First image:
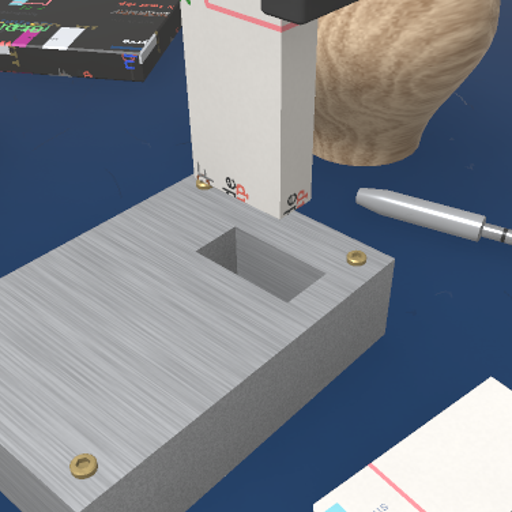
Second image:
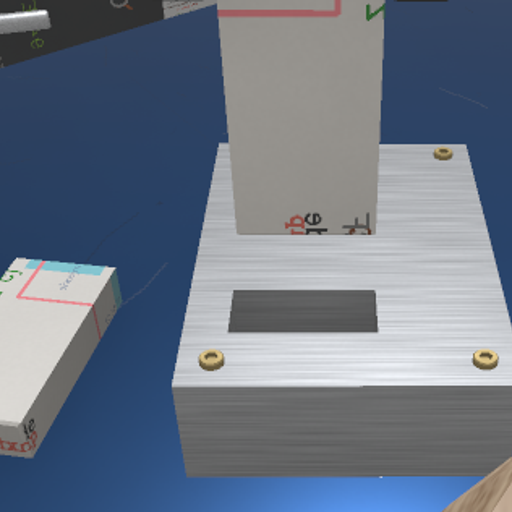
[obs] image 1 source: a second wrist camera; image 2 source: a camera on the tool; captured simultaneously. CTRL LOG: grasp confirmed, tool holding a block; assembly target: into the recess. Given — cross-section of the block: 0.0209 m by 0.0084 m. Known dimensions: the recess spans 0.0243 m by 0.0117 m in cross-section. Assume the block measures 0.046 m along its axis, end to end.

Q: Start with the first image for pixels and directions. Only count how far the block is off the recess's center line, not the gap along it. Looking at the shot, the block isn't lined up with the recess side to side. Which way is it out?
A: Left
